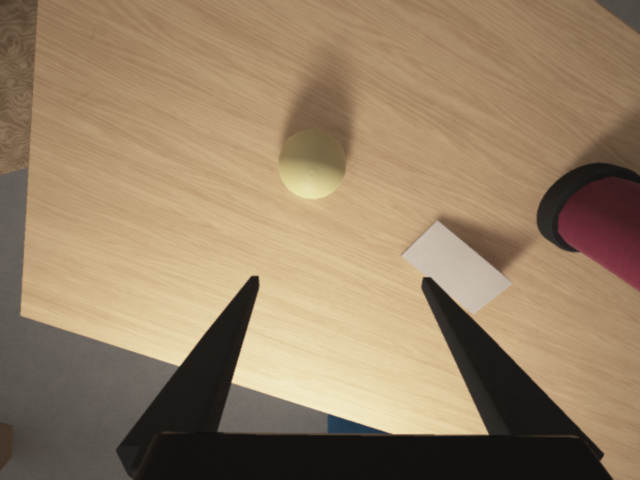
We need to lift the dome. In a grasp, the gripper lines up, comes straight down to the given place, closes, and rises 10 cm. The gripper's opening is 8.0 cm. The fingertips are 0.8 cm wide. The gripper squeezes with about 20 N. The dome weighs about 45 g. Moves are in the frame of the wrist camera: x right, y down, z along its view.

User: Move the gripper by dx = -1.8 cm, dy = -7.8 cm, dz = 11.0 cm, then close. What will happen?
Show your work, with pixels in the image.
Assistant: Open fingertips: (264, 172) and (358, 172)
Their height above the table: 4.0 cm
Way in: clear.
Between the pads: nothing. They close 0.7 cm short of it.
Answer: The fingers miss it, and close on air.

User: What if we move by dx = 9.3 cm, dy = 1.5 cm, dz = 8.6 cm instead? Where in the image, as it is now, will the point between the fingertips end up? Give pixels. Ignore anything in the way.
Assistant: (453, 285)

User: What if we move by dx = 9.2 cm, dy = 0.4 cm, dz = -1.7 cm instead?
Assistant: (552, 294)
